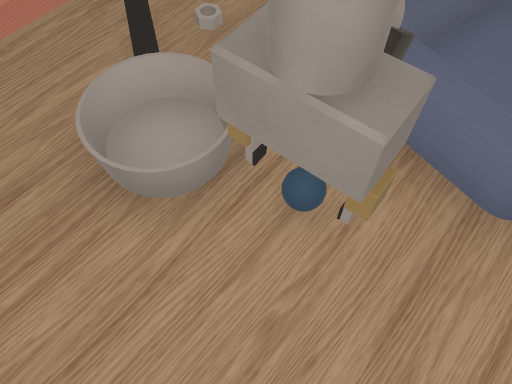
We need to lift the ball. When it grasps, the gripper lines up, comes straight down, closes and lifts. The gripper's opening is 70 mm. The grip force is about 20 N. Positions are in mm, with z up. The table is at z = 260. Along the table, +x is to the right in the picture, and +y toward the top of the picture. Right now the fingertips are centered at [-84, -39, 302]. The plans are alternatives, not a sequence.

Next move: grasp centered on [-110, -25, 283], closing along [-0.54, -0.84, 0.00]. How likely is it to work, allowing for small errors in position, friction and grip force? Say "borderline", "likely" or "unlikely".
unlikely

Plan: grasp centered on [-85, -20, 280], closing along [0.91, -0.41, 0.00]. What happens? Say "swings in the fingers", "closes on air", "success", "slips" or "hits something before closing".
success

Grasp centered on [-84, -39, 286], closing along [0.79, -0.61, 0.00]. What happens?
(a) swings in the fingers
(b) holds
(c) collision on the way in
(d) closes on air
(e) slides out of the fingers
e

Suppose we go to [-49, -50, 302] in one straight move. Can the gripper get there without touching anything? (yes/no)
yes

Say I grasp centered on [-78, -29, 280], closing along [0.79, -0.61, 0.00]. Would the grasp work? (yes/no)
yes

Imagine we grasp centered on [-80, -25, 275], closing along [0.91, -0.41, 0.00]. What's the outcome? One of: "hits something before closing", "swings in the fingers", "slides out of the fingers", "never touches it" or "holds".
holds

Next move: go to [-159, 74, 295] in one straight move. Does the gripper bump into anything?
Yes.

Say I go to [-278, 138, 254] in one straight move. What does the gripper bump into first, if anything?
The pan
